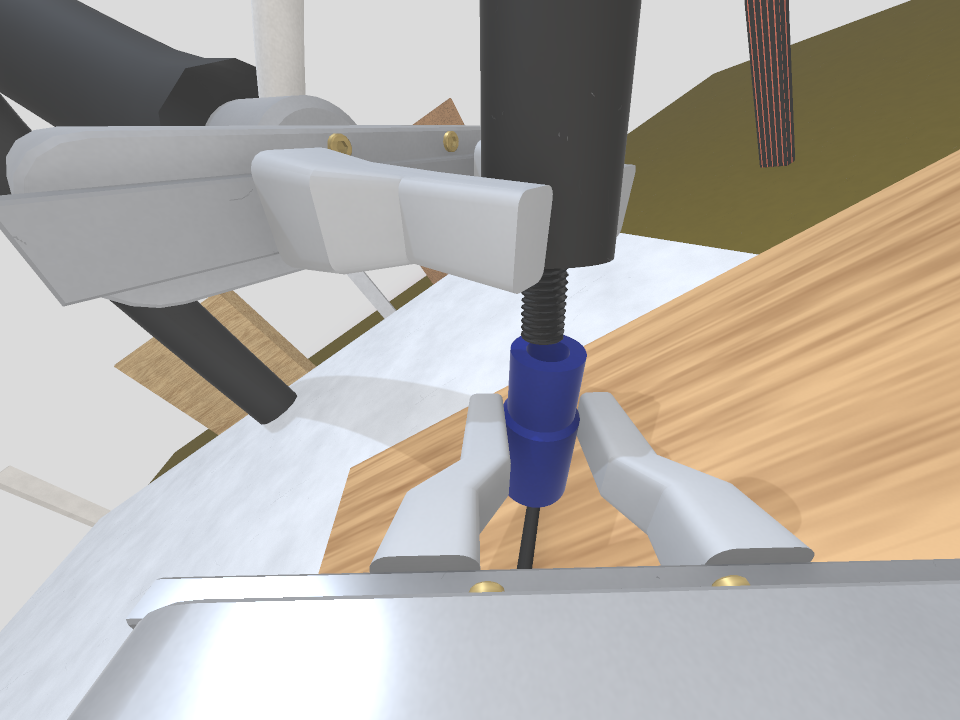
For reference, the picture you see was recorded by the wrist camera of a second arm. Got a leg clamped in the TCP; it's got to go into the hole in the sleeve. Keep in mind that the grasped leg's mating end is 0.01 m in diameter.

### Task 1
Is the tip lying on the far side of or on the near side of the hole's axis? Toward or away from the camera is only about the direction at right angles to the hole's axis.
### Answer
near side
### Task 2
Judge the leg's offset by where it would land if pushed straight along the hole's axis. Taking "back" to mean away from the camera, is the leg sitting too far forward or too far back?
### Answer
too far forward
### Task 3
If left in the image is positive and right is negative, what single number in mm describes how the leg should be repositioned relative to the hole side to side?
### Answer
-2 mm
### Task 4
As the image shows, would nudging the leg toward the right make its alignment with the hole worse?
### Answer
No
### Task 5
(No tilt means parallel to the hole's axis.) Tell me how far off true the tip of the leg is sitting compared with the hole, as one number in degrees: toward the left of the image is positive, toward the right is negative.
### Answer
-3°
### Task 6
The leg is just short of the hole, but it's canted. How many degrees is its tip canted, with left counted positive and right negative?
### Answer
-3°
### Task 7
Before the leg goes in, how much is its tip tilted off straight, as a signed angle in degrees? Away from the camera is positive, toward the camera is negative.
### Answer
-7°
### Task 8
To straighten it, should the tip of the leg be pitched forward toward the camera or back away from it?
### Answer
The tip should be pitched back away from the camera.
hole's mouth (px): (548, 350)
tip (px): (542, 337)
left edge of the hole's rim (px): (526, 347)
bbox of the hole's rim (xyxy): [526, 339, 570, 362]
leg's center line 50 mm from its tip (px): (555, 59)
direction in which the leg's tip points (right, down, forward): [0.03, 0.91, 0.42]
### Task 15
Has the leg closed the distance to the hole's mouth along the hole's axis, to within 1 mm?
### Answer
no
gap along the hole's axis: 5 mm
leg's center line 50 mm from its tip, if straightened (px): (574, 44)
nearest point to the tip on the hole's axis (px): (550, 331)
